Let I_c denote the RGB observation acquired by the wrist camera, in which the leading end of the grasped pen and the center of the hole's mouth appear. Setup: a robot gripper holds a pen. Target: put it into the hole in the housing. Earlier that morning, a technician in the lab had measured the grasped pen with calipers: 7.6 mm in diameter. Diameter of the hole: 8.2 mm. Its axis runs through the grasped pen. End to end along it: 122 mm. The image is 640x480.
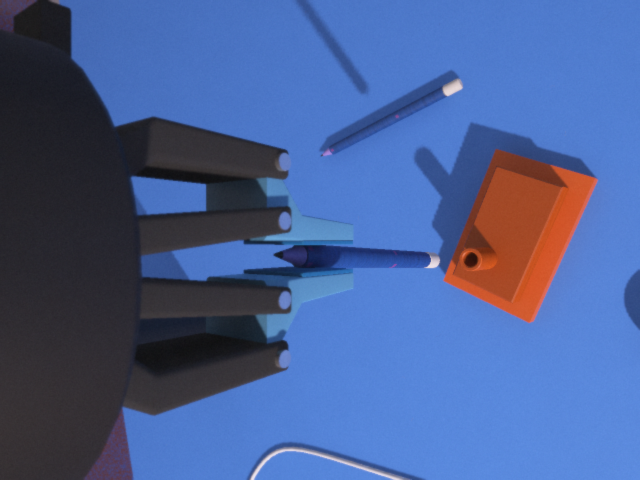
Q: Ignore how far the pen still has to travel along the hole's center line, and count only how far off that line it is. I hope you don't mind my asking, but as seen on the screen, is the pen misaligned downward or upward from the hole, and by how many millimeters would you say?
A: Upward, 1 mm
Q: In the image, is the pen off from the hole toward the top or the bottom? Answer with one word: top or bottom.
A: top
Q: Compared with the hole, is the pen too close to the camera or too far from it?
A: Too far
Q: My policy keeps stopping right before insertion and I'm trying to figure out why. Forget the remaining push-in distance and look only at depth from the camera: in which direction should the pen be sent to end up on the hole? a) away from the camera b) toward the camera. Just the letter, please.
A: b
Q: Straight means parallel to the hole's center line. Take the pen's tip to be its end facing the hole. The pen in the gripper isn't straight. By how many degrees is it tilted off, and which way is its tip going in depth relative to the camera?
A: 3°, tip away from the camera
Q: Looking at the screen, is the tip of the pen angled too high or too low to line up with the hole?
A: Too low
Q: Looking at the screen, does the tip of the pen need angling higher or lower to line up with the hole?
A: Higher
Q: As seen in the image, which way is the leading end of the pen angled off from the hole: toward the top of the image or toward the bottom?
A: bottom
